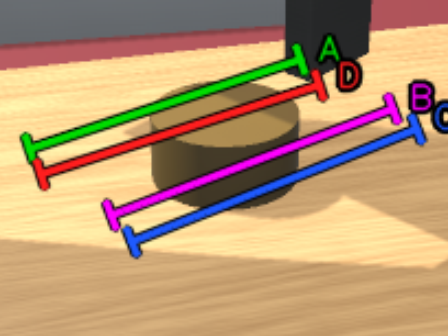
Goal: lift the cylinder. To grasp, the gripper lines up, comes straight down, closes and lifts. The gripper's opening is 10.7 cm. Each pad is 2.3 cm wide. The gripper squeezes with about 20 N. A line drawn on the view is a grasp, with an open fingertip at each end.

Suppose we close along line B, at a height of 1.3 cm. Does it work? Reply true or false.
true
